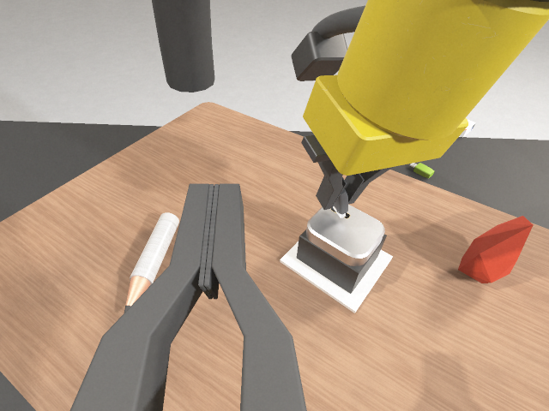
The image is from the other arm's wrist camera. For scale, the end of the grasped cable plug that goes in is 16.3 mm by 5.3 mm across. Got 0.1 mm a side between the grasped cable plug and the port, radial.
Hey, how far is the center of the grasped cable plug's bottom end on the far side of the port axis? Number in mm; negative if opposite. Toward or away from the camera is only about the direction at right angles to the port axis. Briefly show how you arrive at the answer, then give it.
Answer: Bottom at (338, 209), port at (340, 212)
Gap along the axis ≈ 4.8 mm
Pushed straight in, it lands at (337, 213)
Its miss has a component of 2.3 px to the near side
Scale that way ≈ 0.86 px/mm
Offset = 2.3 / 0.86 = 2.7 mm
So: -2.7
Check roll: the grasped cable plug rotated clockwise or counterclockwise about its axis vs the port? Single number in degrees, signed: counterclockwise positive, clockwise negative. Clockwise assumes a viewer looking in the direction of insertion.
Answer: -26
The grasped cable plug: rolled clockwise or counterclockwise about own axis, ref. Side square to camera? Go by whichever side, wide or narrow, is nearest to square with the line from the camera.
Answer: Counterclockwise
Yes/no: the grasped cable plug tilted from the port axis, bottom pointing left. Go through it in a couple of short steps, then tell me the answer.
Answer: Bottom at (338, 209)
10 mm back along its center line: (337, 203)
If it were straight, that would be at (340, 201)
The difference has a component of 1.9 px left
At about 1.29 px/mm, that's 1.9 / 1.29 = 1.5 mm
Its rear end leans asin(1.5 / 10) = 9° that way, so its bottom points right
So: No
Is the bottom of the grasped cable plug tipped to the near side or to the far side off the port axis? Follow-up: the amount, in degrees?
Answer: Far side, 16°
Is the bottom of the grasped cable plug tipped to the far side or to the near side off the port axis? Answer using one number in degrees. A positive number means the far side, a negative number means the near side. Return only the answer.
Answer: 16
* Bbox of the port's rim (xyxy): [330, 205, 350, 219]
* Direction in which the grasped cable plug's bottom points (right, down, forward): [0.20, 0.52, 0.83]
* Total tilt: 18°
